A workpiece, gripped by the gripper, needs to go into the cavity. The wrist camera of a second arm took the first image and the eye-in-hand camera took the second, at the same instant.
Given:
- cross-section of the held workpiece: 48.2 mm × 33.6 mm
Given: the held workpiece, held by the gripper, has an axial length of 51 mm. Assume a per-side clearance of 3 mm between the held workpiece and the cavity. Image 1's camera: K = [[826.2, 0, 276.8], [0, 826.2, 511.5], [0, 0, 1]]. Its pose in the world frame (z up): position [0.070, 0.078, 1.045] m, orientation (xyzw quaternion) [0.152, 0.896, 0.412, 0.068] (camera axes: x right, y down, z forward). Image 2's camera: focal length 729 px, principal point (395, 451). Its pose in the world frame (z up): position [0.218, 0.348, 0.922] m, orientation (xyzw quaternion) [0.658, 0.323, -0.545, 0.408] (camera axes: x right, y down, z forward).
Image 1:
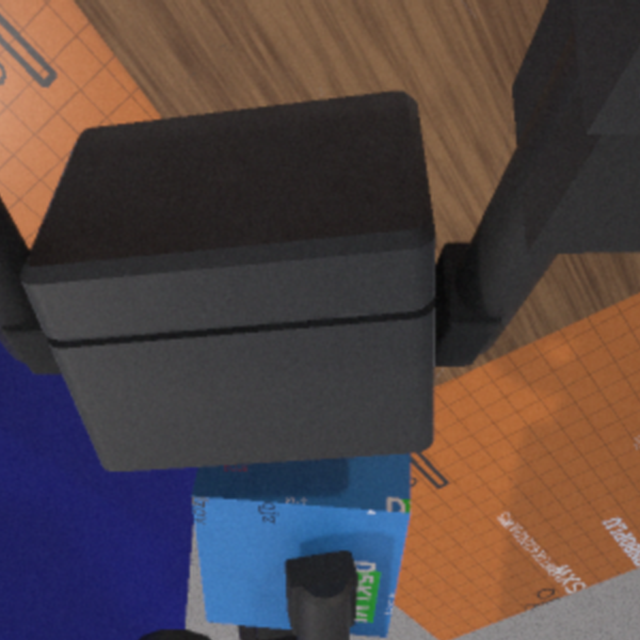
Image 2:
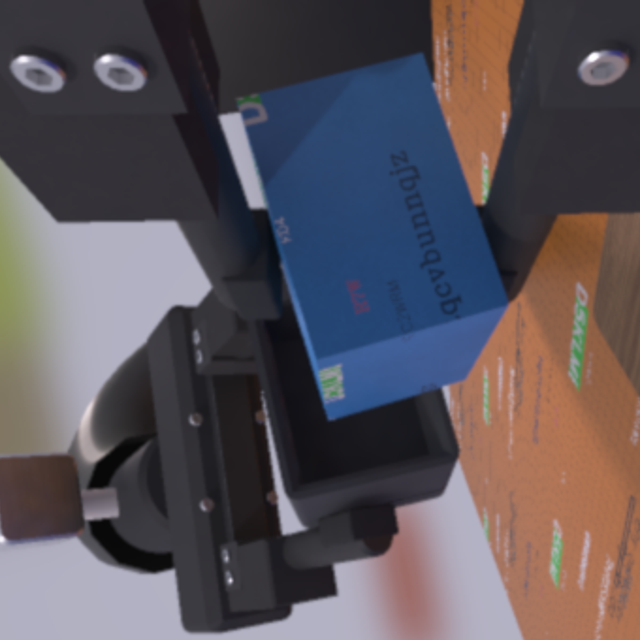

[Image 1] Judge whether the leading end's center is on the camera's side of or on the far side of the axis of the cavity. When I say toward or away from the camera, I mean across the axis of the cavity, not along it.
Far side
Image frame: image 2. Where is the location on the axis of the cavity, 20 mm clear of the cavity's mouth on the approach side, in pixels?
(345, 343)
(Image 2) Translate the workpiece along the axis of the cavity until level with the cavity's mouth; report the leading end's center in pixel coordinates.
(368, 355)
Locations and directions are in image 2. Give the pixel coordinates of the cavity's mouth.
(348, 373)
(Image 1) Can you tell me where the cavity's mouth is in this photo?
(268, 376)
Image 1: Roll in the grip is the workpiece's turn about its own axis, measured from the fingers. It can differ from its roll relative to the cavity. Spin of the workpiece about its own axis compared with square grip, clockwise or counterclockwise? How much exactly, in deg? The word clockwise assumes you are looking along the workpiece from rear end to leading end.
Counterclockwise, 16°
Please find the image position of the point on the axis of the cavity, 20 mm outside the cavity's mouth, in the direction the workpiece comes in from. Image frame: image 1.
(282, 445)
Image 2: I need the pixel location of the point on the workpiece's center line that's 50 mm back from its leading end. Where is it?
(371, 203)
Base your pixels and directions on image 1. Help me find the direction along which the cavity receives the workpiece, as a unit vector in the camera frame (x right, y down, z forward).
[-0.14, -0.64, -0.76]
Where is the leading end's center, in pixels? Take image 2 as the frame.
(367, 305)
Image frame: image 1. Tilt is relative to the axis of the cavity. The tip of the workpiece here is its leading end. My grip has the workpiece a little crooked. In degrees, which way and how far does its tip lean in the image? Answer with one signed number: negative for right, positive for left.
-8°
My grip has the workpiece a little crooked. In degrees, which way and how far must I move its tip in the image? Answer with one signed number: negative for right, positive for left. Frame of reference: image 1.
8°
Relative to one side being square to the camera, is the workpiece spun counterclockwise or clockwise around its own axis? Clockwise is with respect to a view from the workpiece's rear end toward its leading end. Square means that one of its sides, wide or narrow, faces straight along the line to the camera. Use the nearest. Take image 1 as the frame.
Counterclockwise
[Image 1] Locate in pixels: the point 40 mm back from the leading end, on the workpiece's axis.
(302, 554)
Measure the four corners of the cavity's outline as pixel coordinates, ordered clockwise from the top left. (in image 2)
(257, 302), (394, 273), (444, 449), (298, 484)
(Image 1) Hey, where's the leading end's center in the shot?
(306, 450)
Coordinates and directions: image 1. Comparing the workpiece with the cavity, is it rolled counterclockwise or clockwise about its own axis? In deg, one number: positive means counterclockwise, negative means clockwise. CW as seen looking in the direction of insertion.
3
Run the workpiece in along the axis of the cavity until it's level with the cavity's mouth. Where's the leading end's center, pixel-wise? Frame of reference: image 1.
(290, 352)
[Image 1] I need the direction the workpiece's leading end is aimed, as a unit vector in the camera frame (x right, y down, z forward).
[0.00, -0.65, -0.76]
